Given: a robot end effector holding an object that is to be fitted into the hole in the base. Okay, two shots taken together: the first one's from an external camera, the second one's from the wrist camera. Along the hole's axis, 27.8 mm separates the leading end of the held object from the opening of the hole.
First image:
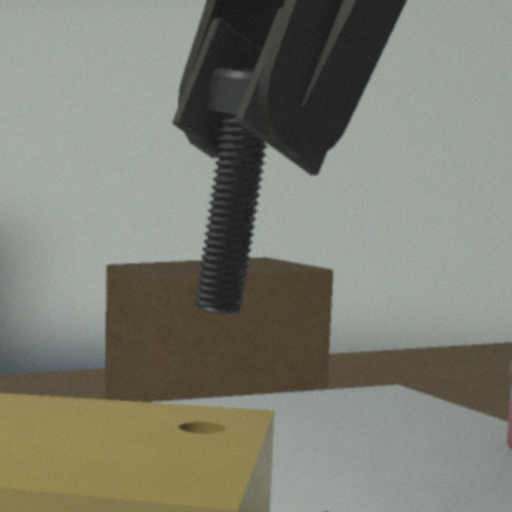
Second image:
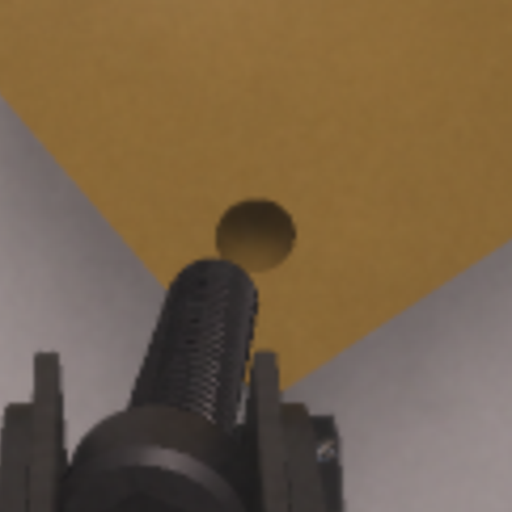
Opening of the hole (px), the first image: (202, 427)
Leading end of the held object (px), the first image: (217, 307)
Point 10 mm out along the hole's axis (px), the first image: (203, 383)
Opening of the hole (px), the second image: (255, 236)
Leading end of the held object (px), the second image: (213, 297)
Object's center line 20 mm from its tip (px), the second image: (191, 379)
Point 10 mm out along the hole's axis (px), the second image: (262, 265)
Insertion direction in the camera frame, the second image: [0.01, -0.46, 0.89]
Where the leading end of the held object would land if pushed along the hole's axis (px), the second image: (200, 211)
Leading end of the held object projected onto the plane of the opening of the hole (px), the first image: (213, 436)

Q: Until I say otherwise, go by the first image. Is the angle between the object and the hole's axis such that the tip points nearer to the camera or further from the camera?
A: Further

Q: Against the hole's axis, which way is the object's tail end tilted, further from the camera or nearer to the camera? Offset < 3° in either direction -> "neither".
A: Nearer

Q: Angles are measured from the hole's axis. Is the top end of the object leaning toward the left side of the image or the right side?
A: Right side

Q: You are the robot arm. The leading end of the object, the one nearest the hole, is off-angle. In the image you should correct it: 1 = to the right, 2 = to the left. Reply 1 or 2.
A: 1

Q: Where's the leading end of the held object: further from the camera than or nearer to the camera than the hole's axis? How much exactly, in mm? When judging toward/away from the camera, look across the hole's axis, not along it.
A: Nearer, 7.4 mm

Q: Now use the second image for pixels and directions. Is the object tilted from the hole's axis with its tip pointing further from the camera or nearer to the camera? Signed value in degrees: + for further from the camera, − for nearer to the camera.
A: 2

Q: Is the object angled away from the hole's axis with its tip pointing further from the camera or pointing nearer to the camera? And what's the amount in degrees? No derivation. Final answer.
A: Further, 2°
